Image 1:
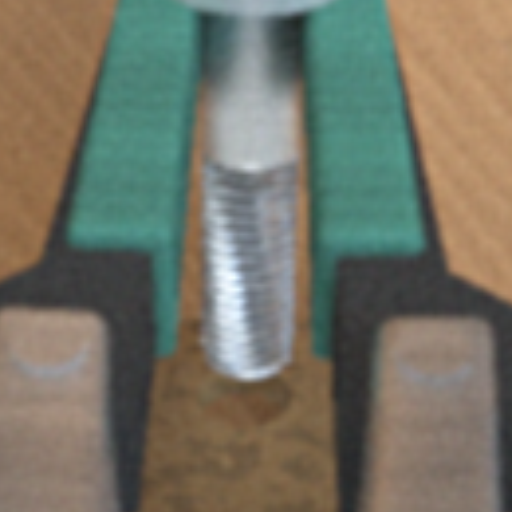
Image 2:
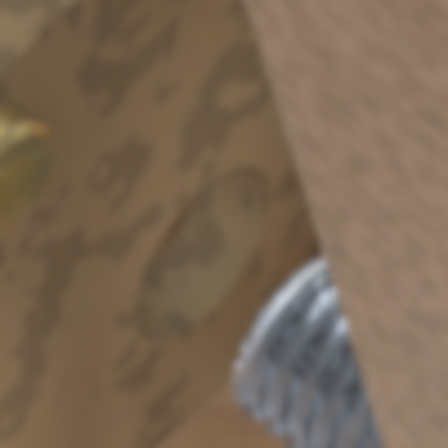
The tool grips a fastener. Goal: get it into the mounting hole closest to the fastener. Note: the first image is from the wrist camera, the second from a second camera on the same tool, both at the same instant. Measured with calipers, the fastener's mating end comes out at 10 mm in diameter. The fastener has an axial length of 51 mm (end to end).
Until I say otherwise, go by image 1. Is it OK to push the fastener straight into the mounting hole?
Yes. It's lined up and straight, so push it straight in.
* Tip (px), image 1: [247, 351]
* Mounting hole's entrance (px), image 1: [243, 395]
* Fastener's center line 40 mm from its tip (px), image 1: [252, 18]
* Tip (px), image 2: [289, 330]
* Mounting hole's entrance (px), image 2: [202, 255]
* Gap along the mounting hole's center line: 6.5 mm
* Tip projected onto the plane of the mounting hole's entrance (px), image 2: [199, 257]
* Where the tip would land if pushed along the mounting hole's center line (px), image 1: [246, 395]
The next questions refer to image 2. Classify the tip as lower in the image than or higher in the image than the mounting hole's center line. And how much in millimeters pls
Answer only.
Lower, 0.2 mm
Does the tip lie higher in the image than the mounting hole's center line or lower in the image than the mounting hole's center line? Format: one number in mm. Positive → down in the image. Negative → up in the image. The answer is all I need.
0.2
